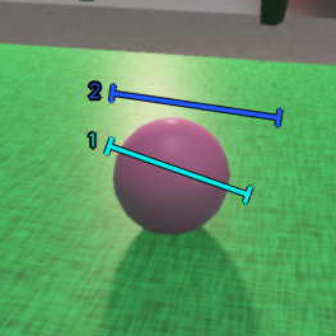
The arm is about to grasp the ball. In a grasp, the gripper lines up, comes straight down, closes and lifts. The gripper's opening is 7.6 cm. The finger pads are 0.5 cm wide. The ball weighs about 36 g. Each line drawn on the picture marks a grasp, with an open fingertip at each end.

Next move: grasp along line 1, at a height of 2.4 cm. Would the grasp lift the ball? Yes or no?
Yes
